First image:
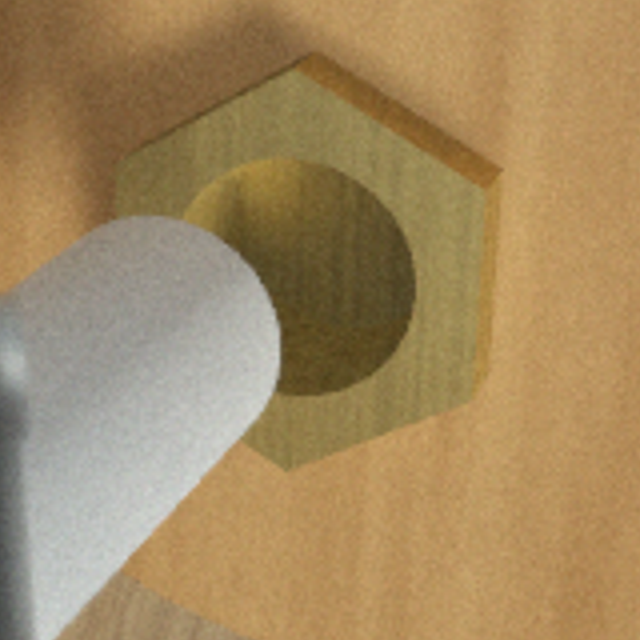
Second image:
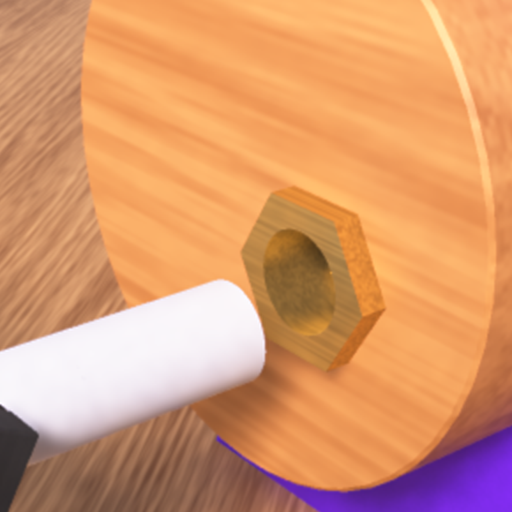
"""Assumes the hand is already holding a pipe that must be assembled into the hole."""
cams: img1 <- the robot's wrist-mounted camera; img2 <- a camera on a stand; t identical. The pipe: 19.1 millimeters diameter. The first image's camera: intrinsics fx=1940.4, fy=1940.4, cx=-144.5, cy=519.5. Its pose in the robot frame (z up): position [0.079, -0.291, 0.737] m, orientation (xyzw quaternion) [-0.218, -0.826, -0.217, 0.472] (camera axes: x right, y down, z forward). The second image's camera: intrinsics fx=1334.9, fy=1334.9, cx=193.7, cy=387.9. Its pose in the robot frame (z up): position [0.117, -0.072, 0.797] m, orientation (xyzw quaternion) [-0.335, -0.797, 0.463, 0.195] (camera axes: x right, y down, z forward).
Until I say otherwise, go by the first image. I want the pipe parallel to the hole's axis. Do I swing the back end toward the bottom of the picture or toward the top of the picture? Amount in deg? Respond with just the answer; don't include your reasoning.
Down, 1°

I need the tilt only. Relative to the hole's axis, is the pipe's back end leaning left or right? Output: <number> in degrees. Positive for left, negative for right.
1

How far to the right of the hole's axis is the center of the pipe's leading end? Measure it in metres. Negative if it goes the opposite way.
-0.005

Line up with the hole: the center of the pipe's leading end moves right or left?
Right
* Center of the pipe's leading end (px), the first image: [158, 337]
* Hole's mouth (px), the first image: [289, 280]
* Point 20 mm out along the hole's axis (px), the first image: [204, 373]
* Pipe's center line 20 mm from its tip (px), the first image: [45, 437]
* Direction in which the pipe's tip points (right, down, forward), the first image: [0.50, -0.41, 0.76]
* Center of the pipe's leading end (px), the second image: [232, 331]
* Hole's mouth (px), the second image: [298, 282]
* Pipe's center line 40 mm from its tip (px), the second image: [37, 400]
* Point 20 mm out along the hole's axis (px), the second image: [211, 311]
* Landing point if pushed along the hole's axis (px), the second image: [296, 309]
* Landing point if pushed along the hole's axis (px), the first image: [224, 271]

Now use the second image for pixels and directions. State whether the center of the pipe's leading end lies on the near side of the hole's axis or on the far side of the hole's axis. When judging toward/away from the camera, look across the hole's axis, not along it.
Far side

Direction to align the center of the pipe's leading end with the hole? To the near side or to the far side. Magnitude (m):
Near side, 0.003 m
